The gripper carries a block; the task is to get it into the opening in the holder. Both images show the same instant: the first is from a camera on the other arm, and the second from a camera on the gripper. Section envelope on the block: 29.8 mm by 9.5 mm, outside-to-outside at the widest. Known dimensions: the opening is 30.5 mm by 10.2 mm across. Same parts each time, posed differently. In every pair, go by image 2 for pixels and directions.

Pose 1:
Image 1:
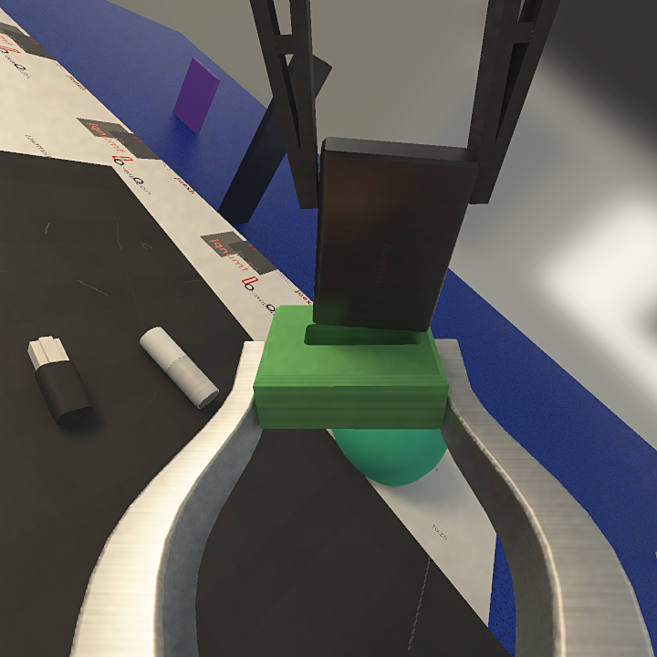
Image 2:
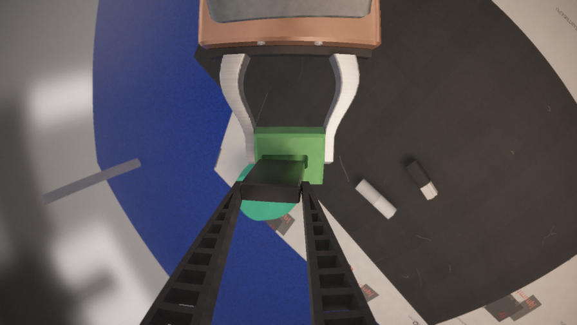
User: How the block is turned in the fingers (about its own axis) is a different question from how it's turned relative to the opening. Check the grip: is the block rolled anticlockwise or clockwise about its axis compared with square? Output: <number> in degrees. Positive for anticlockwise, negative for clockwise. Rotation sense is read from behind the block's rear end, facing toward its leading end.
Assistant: 0

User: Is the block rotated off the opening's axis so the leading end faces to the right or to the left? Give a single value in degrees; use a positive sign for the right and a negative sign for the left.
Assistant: +7

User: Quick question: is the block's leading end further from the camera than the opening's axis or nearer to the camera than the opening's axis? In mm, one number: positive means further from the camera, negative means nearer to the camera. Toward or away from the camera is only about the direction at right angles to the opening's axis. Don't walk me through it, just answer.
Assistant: +1.4

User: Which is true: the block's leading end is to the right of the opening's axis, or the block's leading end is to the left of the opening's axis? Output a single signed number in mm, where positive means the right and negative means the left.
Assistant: -1.9
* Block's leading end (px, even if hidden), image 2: (281, 166)

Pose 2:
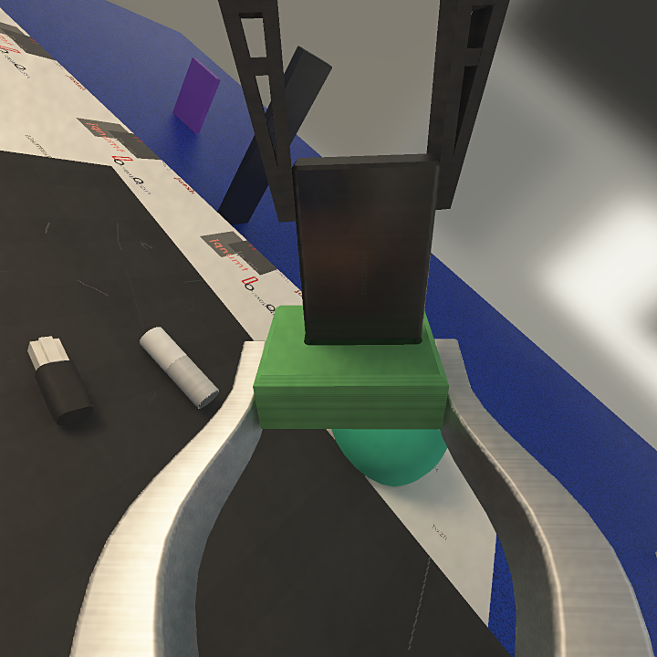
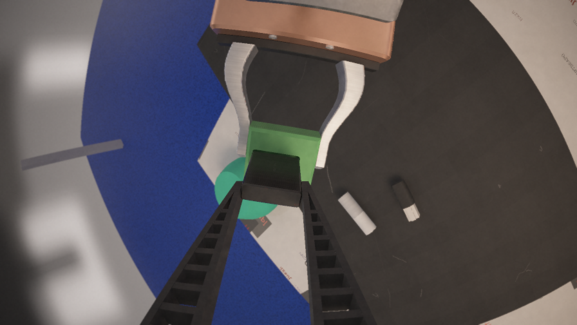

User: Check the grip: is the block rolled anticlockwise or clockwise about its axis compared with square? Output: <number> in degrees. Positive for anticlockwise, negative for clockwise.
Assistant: -10

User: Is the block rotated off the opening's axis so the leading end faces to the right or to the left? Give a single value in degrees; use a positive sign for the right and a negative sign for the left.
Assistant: 0

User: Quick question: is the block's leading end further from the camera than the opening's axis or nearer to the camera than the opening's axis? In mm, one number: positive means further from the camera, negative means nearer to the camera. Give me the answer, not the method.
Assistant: +0.3

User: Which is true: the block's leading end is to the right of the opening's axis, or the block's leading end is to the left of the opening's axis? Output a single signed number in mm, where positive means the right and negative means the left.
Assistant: -0.1
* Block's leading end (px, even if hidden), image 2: (275, 161)

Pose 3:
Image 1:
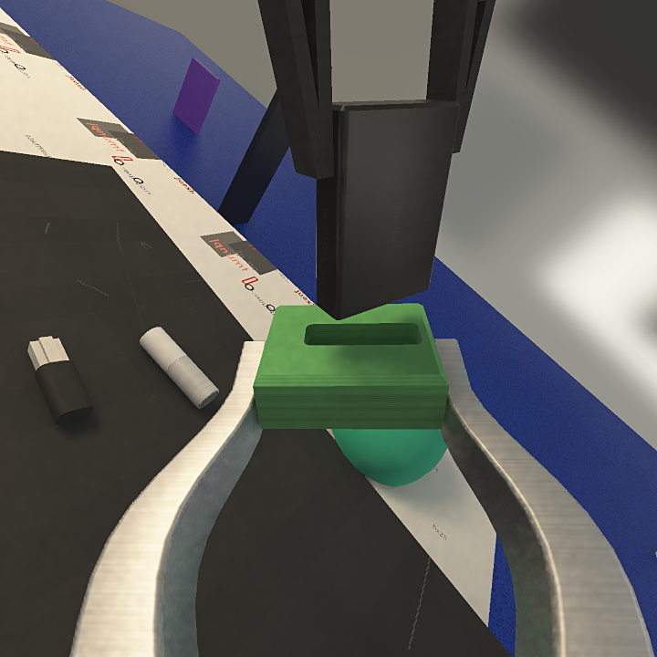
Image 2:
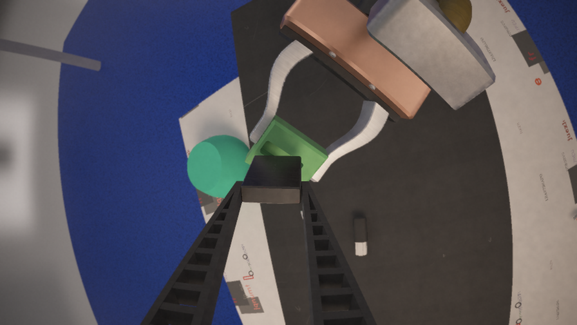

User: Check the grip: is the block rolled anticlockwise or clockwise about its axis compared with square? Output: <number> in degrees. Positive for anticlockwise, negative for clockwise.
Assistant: 0

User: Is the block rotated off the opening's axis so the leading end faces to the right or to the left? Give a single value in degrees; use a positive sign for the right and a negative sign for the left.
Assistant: +3

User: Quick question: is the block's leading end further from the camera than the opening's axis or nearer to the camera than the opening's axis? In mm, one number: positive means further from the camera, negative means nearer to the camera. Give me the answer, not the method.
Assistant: -1.7

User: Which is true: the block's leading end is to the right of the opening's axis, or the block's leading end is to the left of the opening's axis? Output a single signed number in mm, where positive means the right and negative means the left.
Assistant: -2.5
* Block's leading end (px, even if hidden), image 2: (277, 162)
